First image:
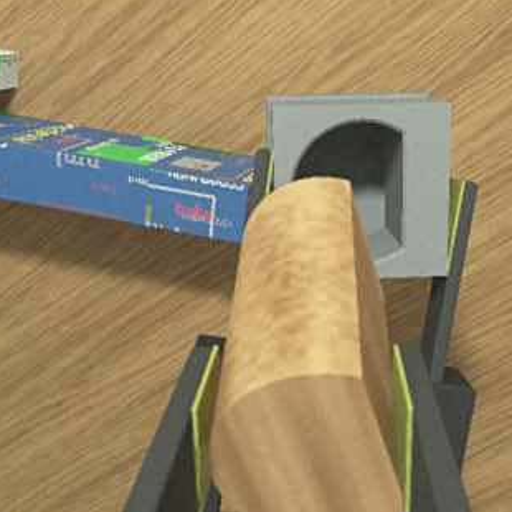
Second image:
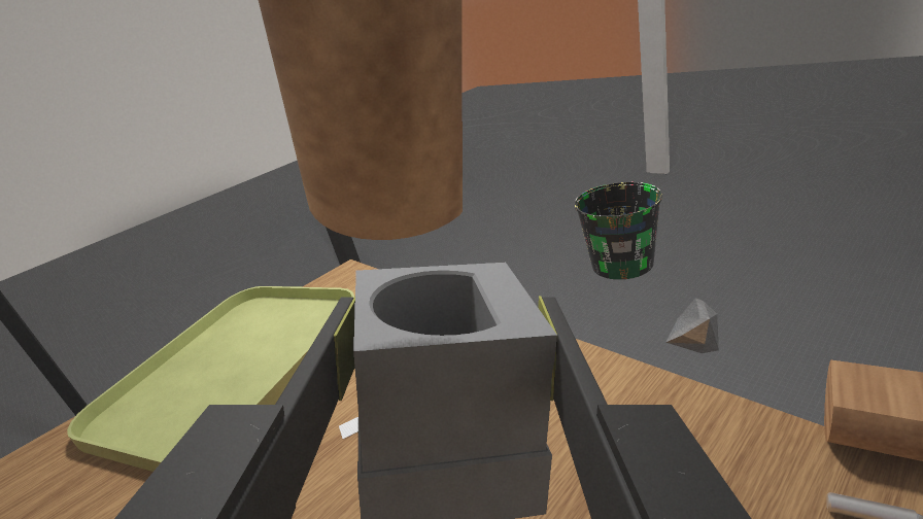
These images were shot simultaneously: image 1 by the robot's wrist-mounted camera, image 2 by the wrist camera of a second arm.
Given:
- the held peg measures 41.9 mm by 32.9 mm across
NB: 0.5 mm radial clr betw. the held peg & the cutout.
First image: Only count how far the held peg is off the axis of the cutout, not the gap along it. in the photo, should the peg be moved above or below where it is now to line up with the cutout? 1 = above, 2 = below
1
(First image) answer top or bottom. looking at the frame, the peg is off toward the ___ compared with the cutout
bottom
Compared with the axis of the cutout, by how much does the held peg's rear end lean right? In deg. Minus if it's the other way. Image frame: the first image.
-4
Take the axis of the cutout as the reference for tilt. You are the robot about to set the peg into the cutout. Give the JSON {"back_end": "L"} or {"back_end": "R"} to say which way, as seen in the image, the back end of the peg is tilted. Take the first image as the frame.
{"back_end": "L"}
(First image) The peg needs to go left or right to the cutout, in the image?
Right
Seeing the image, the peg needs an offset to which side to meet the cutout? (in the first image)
The right
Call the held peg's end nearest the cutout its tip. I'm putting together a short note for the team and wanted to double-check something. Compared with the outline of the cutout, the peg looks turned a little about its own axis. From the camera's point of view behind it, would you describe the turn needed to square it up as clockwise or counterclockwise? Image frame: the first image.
Clockwise
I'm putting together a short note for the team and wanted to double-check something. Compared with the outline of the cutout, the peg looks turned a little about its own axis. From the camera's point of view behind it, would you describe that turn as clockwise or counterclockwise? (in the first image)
Counterclockwise
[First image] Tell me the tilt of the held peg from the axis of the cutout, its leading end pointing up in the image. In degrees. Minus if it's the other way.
19
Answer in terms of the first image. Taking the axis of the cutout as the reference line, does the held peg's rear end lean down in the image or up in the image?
down
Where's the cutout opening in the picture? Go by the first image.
(362, 193)
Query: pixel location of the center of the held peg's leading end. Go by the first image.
(322, 250)
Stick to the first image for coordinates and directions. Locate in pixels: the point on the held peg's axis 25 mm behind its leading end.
(322, 304)
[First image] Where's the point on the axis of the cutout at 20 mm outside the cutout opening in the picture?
(371, 204)
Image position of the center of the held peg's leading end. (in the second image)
(391, 189)
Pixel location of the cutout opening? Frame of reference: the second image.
(443, 298)
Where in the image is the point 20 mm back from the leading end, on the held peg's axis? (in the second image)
(382, 115)
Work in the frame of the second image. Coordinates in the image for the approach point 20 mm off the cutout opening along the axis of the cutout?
(443, 236)
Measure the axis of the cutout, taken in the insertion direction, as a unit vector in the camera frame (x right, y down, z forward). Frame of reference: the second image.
[-0.01, 0.93, 0.38]
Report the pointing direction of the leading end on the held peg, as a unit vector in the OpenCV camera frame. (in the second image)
[0.01, 0.75, 0.66]
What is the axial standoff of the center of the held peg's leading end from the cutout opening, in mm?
36.4
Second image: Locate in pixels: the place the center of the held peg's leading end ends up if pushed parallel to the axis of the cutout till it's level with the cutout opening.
(396, 315)
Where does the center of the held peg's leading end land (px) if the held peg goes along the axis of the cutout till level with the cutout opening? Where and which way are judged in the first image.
(313, 224)
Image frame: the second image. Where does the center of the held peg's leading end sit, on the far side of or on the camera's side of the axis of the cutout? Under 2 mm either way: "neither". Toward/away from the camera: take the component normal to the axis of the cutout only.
camera's side
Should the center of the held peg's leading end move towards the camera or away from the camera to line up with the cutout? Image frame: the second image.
away
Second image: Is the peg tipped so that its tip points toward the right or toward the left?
Its tip points toward the right.
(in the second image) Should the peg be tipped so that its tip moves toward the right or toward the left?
Its tip should move toward the left.
